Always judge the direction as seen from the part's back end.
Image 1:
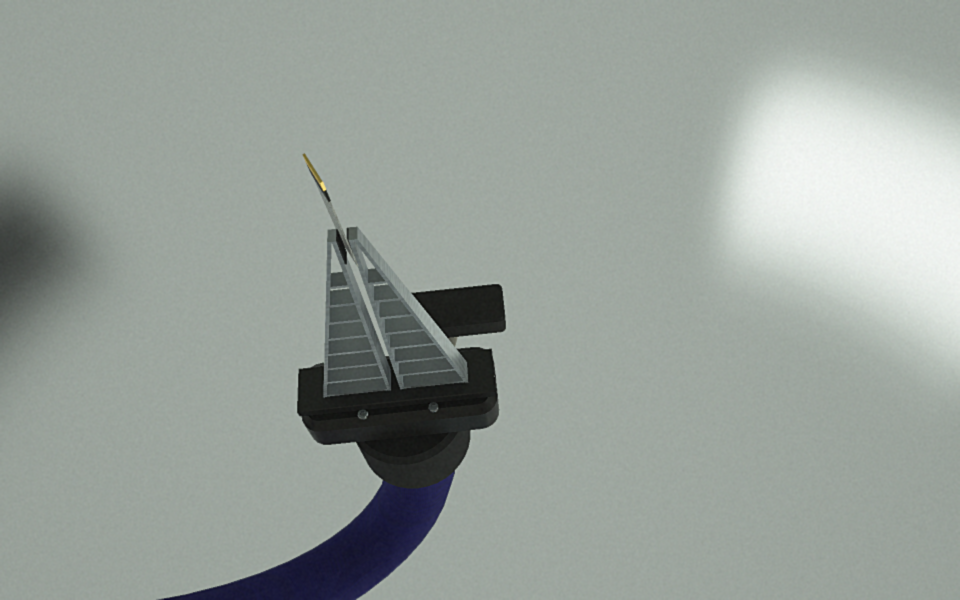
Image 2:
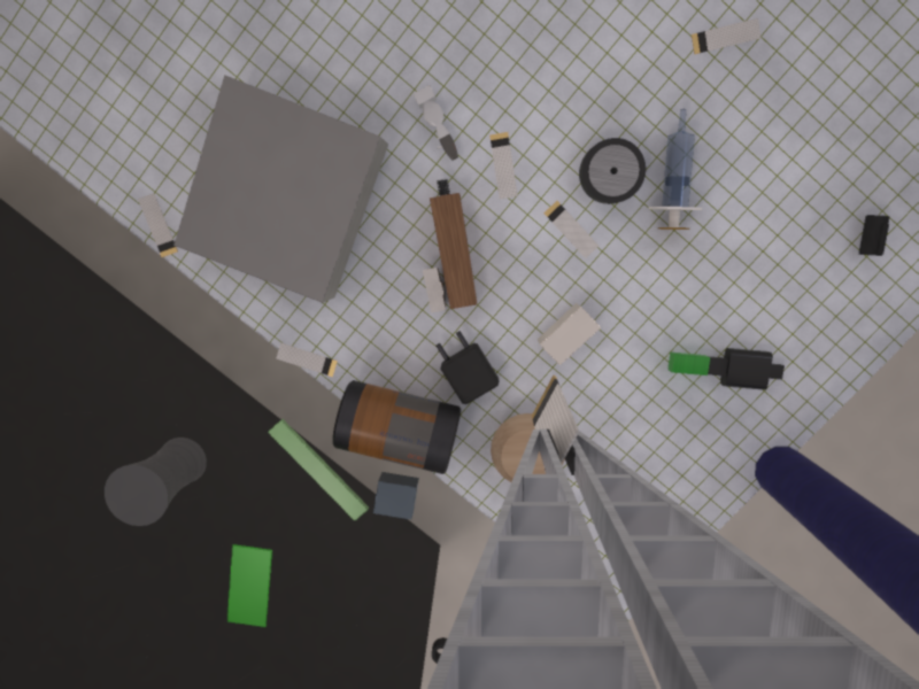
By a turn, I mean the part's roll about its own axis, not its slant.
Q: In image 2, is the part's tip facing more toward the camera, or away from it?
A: away

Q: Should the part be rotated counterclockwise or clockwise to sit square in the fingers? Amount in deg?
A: 25.6° counterclockwise
